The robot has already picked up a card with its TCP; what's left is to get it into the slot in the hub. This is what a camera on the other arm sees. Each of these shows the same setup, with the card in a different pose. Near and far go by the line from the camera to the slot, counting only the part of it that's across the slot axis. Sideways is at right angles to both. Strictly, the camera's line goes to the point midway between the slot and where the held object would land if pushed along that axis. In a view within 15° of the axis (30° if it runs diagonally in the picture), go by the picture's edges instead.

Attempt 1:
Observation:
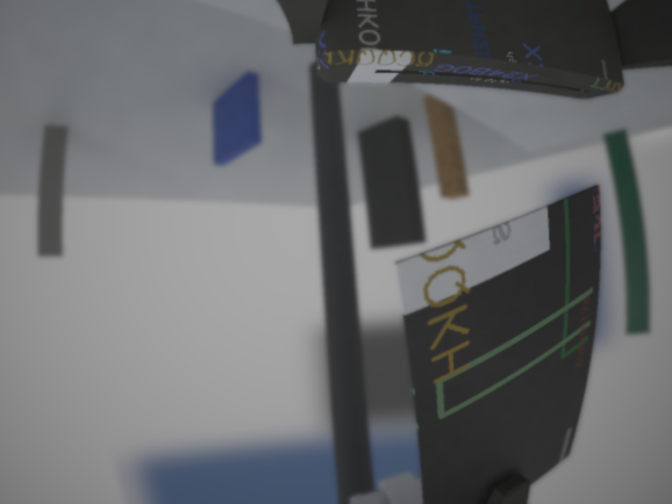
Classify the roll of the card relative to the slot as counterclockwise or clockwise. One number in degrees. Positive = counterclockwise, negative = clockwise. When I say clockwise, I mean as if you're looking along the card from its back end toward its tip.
-11
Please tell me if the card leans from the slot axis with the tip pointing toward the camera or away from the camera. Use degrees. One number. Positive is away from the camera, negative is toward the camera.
-9
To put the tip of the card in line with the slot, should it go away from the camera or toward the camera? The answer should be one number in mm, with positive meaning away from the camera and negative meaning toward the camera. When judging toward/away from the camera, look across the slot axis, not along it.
+12.1
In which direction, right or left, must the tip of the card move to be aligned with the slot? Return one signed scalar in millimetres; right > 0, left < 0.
-3.1
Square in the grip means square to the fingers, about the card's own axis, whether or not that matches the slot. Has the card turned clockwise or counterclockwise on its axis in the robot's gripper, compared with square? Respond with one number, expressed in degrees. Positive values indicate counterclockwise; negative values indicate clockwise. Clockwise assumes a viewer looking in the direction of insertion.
0
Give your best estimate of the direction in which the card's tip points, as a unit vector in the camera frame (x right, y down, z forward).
[-0.23, -0.95, -0.20]

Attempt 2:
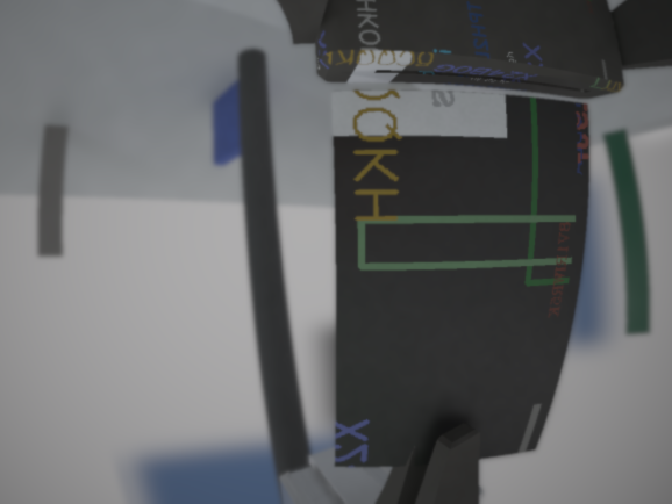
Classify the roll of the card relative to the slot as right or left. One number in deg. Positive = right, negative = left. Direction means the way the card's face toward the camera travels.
-10
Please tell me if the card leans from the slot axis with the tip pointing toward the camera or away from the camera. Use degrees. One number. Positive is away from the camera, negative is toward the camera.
-1
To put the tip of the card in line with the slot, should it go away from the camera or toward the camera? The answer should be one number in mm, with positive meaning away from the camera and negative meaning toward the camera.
+8.9
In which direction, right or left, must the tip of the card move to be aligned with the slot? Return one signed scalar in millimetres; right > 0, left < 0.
+5.8
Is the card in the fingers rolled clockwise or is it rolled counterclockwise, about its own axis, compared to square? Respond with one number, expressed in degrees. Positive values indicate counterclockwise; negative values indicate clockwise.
+31
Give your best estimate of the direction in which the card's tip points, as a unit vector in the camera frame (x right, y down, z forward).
[-0.03, -0.99, -0.16]

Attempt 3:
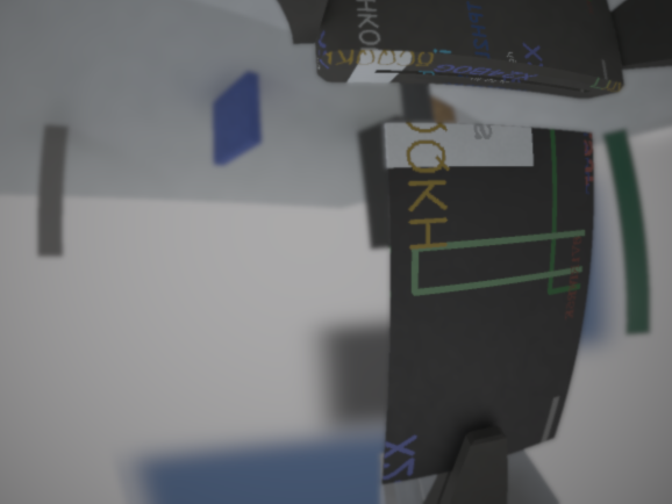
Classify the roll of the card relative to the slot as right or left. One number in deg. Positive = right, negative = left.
0
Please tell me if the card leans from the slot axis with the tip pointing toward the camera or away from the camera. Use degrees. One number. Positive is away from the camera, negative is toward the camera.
0
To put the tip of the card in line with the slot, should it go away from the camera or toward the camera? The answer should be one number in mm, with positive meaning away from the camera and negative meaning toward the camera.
-0.4
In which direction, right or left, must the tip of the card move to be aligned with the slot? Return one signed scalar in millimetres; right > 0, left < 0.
-0.3
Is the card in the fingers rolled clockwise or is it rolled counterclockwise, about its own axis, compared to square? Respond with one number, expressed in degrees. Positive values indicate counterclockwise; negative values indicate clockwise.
-7
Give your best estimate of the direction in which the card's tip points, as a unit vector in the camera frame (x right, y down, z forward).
[-0.05, -0.99, -0.12]

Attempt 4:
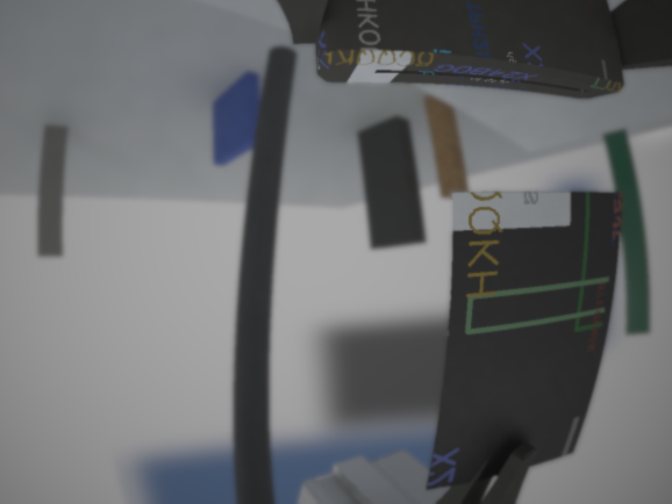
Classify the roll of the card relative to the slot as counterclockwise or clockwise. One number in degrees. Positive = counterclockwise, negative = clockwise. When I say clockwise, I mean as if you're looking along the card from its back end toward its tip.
+4
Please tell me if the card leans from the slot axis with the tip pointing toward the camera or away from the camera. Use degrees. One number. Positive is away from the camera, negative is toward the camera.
+1
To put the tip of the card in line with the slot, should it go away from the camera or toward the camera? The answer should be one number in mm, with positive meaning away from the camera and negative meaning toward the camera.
-15.8
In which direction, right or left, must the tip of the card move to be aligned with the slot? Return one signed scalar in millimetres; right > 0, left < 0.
-10.1
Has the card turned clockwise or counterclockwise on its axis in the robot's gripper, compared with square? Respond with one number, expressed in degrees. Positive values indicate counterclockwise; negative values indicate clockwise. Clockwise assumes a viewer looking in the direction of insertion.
+30
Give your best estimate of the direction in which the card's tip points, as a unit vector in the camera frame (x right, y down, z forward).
[-0.04, -0.99, -0.10]

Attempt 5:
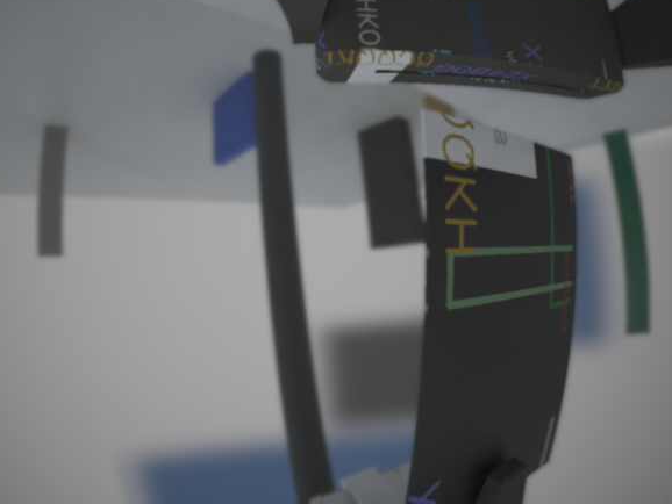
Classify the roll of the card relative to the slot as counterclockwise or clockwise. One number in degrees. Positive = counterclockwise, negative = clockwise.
-20
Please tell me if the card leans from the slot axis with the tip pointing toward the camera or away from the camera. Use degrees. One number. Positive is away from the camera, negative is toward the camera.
+10
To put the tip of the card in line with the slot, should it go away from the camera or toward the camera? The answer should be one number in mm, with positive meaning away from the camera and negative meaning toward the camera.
-2.5
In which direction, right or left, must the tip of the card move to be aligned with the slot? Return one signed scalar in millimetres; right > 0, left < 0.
-2.2
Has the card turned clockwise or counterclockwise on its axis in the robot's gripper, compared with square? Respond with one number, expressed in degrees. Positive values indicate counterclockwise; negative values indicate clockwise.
0
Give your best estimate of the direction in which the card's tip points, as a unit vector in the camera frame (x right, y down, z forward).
[0.01, -1.00, 0.05]

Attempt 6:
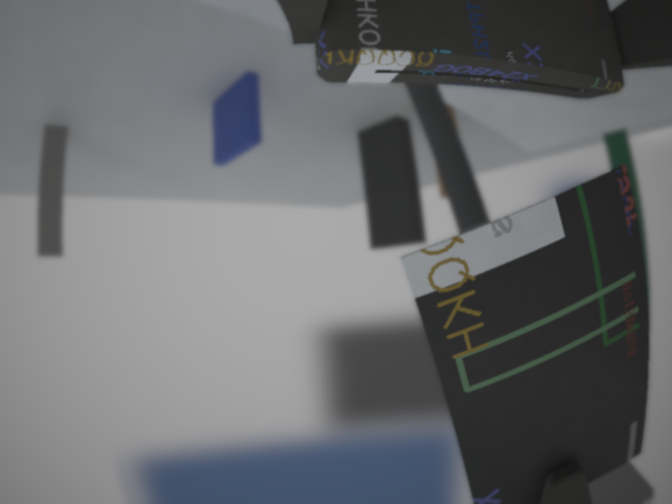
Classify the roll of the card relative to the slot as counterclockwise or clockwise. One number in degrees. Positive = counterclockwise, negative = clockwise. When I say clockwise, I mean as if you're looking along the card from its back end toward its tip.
+12
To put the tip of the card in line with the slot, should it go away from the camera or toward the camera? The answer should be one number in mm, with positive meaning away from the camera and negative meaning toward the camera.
+5.8
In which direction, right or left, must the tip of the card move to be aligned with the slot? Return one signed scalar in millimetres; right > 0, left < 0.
-4.0
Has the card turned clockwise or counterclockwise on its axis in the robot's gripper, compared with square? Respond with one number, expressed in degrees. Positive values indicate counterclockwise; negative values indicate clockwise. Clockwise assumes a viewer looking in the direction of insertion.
0
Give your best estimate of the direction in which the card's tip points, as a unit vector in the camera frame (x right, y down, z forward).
[-0.37, -0.93, -0.05]
